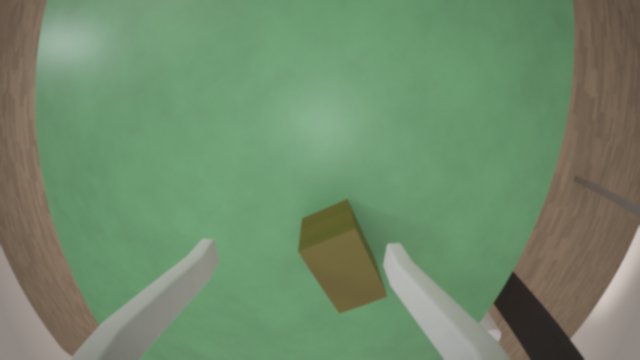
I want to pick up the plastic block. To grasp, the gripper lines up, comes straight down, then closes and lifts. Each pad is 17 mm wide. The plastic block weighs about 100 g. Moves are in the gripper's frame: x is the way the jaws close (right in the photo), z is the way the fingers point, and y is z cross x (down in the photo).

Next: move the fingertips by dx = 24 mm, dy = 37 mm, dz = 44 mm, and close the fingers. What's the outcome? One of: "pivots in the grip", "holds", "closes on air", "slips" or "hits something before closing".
holds

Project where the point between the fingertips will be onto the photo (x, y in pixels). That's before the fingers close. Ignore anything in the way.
[333, 260]

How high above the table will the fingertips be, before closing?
12 mm

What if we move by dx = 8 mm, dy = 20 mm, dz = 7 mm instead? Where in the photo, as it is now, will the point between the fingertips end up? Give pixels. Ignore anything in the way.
[312, 274]

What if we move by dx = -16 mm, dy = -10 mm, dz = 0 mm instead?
[270, 241]

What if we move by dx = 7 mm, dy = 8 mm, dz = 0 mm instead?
[311, 267]
